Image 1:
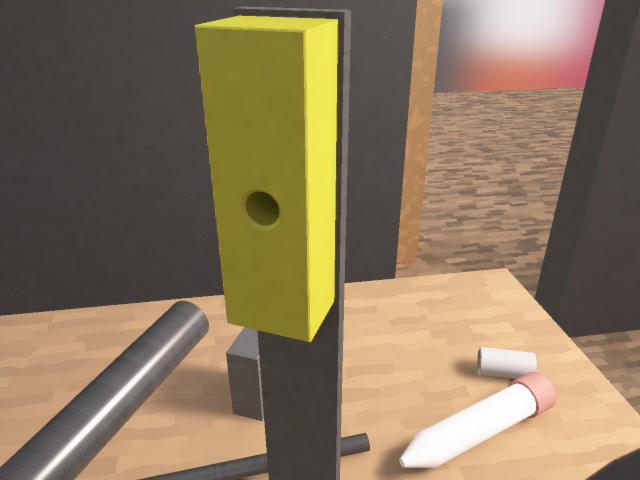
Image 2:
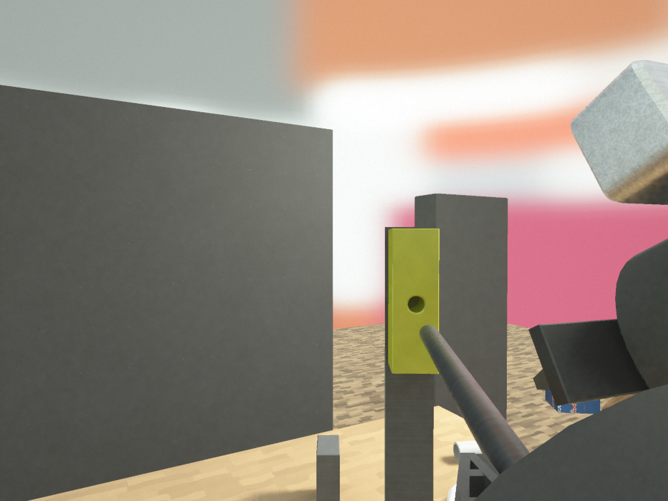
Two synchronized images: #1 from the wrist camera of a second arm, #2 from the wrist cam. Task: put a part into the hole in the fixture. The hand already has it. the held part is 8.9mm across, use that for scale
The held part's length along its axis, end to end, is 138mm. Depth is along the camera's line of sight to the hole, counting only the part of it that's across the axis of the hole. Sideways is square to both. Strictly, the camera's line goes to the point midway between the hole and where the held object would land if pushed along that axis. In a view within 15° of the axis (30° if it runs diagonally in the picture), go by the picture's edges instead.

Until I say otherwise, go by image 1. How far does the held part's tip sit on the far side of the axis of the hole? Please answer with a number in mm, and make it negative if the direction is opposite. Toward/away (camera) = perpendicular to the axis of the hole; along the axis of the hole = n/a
7
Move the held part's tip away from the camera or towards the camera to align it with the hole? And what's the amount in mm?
7 mm towards
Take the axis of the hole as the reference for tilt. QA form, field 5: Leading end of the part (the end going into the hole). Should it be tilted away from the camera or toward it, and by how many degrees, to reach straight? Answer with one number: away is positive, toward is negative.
2.5°
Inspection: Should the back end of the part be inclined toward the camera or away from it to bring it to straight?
The back end should be inclined 2.5° toward the camera.
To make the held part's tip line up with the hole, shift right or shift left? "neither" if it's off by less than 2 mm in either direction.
left
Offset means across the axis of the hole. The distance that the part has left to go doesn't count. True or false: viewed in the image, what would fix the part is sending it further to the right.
False
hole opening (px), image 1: [260, 210]
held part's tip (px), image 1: [190, 318]
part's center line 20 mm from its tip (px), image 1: [123, 387]
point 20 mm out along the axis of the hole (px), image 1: [221, 247]
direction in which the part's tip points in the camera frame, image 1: [0.37, -0.46, 0.80]
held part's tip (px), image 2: [428, 333]
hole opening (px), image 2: [416, 304]
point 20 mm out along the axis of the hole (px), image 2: [423, 310]
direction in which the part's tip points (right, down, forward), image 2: [0.07, -0.03, 1.00]
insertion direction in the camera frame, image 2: [0.03, -0.01, 1.00]
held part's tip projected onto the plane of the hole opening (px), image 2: [416, 320]
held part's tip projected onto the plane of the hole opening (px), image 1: [262, 241]
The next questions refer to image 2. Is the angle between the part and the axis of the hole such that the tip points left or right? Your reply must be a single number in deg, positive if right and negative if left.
2.4
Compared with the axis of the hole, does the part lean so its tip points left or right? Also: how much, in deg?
2.4 degrees right
